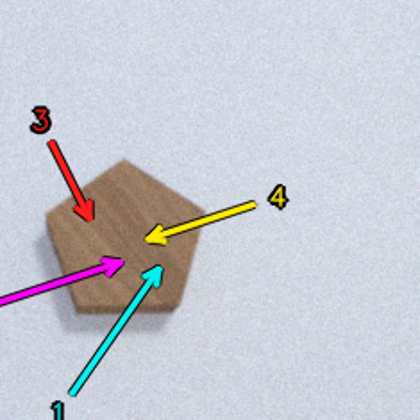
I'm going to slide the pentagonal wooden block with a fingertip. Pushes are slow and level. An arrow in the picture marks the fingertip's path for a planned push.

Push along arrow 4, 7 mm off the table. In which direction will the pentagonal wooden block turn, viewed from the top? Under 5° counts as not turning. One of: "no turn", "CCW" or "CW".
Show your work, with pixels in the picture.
The push goes from (253, 204) to (148, 238).
In the picture, it goes mostly left.
The center of mass is at (124, 244).
The push's line passes through the center of mass.
Pushing left, through the center of mass, slides it with almost no turn.
Answer: no turn
